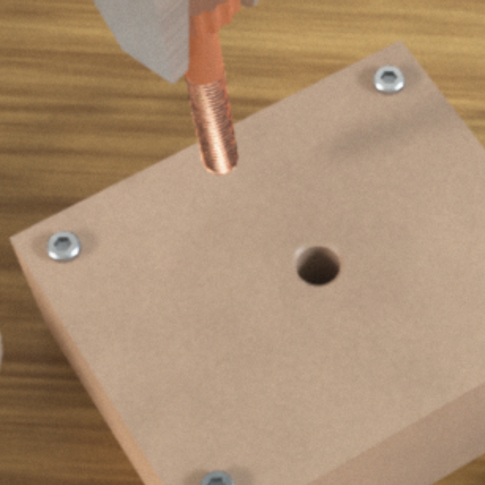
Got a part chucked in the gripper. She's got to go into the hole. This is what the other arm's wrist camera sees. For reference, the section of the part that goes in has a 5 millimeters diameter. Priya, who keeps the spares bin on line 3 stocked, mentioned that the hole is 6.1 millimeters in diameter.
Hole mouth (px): (317, 263)
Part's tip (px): (220, 160)
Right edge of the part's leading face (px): (238, 157)
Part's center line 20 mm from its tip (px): (204, 69)
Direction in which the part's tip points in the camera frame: [-0.04, 0.41, 0.91]
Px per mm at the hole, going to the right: 7.4
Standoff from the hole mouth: 8.1 mm
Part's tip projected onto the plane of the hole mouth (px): (226, 192)
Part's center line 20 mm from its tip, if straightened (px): (204, 69)
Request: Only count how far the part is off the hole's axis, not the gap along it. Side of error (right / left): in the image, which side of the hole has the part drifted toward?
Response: Left
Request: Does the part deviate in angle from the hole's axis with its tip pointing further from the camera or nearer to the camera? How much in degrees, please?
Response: 0 degrees
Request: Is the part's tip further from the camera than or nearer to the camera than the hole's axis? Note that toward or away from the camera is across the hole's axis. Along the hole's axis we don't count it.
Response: Further
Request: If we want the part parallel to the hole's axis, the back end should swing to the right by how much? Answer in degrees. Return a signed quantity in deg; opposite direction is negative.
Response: 0
